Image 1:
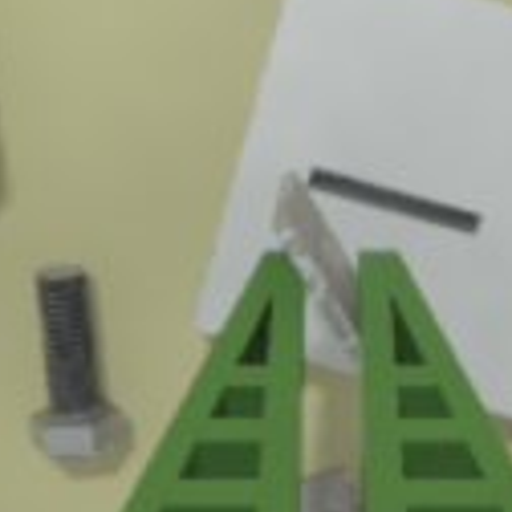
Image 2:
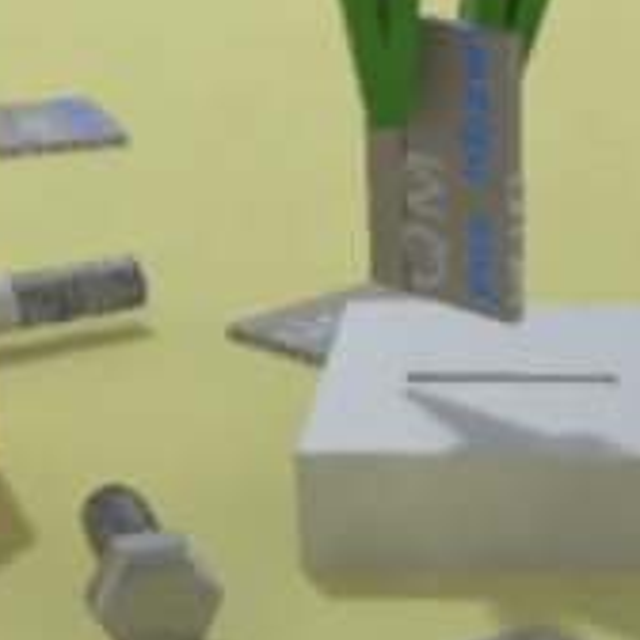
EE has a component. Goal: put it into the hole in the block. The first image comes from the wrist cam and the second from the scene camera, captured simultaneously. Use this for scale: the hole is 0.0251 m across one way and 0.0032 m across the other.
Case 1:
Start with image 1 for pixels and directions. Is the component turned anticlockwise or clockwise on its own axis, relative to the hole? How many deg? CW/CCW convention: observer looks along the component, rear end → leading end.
43.3 deg clockwise
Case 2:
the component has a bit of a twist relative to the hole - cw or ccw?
cw
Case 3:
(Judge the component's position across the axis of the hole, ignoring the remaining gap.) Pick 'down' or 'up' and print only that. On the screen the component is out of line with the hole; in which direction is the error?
down
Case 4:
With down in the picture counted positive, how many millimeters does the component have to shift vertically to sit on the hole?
-4.2 mm
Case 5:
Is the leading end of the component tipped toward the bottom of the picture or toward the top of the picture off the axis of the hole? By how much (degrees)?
0.0 deg
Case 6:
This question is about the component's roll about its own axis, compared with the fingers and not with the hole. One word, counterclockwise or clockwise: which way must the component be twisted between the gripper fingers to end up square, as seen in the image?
clockwise
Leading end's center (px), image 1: (333, 248)
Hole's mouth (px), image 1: (394, 201)
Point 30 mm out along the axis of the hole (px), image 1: (405, 250)
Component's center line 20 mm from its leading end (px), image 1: (333, 286)
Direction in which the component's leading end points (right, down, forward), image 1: [0.00, -0.20, 0.98]
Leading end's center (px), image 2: (445, 302)
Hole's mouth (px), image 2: (511, 378)
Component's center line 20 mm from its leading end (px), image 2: (441, 128)
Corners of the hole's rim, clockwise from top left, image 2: (407, 372), (616, 374), (616, 383), (405, 381)
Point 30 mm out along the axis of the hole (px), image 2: (507, 126)
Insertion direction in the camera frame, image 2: [0.00, 0.87, 0.49]
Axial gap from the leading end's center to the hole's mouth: 11.3 mm
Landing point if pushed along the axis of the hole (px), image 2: (448, 395)
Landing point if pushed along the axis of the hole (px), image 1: (333, 230)
